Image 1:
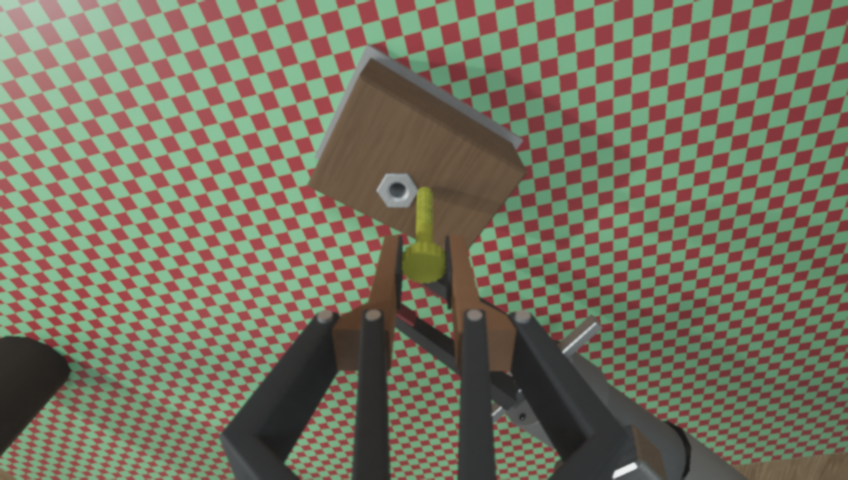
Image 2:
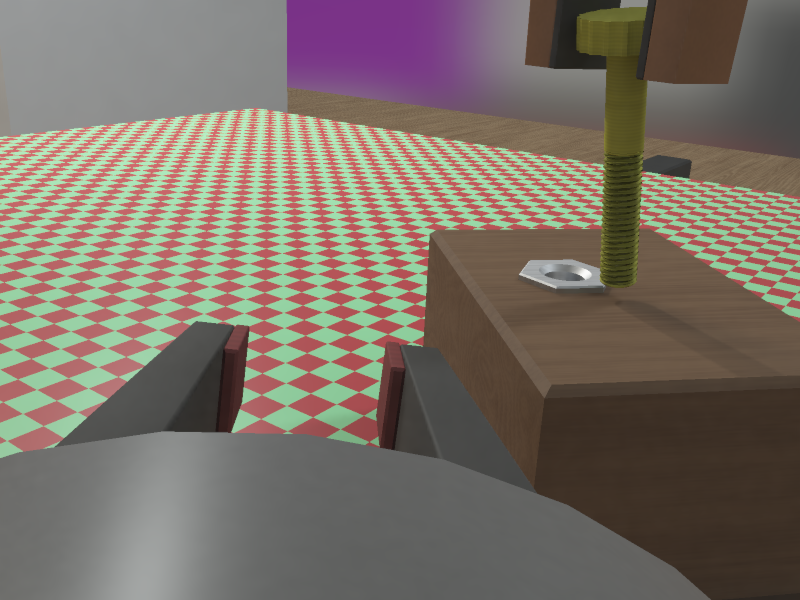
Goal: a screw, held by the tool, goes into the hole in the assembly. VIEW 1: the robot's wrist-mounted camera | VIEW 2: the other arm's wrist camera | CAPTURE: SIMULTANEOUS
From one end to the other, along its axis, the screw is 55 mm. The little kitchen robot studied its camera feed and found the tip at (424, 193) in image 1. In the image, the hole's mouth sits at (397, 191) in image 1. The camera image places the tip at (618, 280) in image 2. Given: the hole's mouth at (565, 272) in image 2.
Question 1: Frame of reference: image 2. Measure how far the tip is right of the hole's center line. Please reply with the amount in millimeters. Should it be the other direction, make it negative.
12
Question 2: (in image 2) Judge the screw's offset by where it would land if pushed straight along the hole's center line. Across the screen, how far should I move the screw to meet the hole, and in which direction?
12 mm to the left
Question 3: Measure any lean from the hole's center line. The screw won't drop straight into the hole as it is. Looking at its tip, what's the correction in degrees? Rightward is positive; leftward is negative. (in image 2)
-5.3°
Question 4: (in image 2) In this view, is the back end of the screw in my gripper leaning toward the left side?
Yes
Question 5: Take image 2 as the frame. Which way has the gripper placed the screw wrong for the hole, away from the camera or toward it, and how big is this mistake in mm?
Toward the camera, 8 mm.
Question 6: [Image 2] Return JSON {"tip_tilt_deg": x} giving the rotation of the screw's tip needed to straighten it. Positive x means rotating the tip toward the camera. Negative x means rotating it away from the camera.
{"tip_tilt_deg": 6.8}
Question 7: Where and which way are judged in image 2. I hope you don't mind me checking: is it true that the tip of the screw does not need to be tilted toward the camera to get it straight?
No
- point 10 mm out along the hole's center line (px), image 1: (396, 200)
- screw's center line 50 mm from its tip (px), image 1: (424, 259)
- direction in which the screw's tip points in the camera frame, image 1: [0.01, -0.65, 0.76]
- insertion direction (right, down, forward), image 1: [0.00, -0.53, 0.85]
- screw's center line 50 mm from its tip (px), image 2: (628, 40)
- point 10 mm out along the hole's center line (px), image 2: (570, 230)
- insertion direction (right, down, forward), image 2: [-0.04, 0.93, 0.35]
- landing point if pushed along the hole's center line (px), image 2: (616, 290)
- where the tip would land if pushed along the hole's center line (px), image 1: (424, 191)
